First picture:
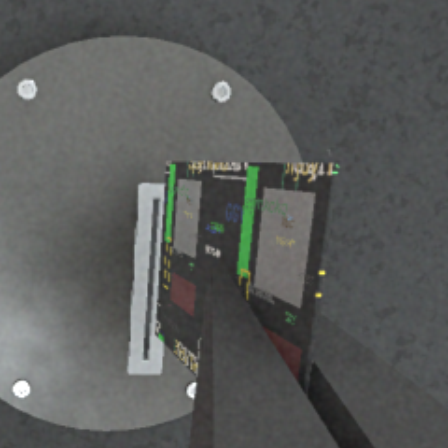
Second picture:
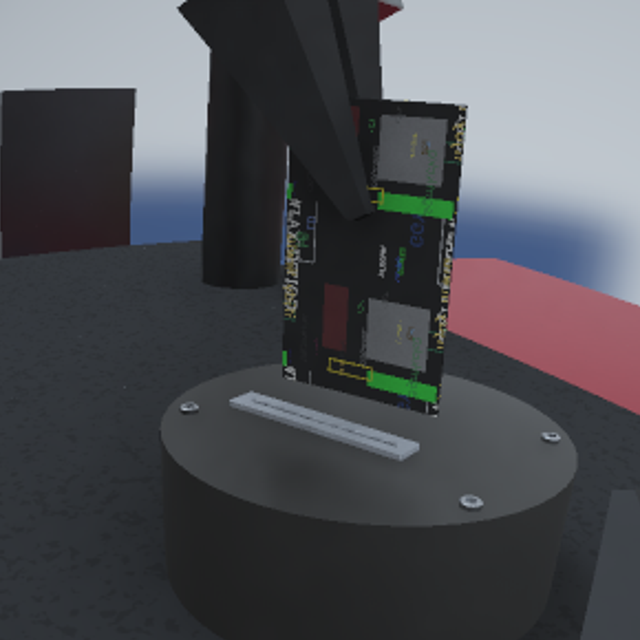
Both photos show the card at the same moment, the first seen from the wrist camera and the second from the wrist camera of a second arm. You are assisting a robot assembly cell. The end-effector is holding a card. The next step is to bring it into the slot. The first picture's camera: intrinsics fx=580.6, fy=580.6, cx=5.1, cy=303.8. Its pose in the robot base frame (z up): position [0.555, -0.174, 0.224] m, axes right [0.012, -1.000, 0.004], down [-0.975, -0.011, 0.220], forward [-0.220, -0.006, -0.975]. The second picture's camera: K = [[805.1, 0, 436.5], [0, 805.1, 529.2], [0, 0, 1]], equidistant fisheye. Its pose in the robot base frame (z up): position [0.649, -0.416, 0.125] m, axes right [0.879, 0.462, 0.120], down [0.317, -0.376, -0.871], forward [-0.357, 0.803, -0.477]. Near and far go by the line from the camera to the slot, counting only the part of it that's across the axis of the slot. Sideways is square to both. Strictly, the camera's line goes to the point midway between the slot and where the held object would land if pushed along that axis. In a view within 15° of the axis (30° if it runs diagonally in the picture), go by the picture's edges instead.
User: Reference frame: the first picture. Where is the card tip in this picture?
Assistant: (161, 250)

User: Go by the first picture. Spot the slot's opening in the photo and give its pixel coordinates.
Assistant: (151, 282)

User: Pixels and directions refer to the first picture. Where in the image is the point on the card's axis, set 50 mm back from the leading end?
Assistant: (227, 285)

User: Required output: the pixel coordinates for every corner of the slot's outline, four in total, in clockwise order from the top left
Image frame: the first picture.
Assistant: (153, 200), (159, 200), (148, 359), (143, 359)

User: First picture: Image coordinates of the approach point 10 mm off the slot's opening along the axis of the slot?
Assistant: (158, 288)

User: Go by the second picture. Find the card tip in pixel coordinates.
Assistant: (356, 395)

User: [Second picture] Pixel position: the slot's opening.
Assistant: (320, 420)

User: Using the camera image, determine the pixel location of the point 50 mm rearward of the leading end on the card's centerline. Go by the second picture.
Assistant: (365, 227)

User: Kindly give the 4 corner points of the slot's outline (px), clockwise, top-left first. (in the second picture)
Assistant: (250, 400), (254, 399), (397, 443), (393, 445)

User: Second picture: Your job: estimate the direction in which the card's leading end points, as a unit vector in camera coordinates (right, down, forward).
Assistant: [-0.08, 0.87, 0.49]

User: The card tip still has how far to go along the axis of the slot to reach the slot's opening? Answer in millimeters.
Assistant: 11 mm

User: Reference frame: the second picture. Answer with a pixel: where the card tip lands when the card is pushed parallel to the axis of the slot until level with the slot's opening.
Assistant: (353, 430)

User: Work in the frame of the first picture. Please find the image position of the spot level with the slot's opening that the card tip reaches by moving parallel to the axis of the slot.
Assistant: (152, 246)

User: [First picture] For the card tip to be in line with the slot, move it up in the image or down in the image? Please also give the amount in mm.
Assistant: Down, 10 mm

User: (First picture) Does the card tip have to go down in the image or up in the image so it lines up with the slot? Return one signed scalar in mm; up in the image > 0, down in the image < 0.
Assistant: -10

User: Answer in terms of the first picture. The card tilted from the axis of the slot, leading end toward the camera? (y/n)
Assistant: Yes

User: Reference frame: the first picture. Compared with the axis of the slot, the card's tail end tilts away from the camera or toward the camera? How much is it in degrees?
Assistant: Away, 2°

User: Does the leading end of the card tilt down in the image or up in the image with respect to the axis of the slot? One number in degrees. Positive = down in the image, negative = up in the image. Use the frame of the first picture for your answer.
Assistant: 0

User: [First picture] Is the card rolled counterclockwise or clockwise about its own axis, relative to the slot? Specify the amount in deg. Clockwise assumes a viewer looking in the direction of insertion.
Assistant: Counterclockwise, 1°

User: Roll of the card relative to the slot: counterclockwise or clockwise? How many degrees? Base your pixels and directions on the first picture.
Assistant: Counterclockwise, 1°

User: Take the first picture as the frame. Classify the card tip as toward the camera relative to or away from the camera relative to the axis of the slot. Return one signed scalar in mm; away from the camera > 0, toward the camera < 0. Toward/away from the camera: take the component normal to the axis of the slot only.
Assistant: -6

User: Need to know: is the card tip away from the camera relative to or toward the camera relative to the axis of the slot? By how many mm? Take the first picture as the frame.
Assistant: Toward, 6 mm

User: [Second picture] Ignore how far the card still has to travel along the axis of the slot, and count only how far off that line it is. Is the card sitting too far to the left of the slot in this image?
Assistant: No

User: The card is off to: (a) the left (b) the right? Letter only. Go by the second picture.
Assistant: b
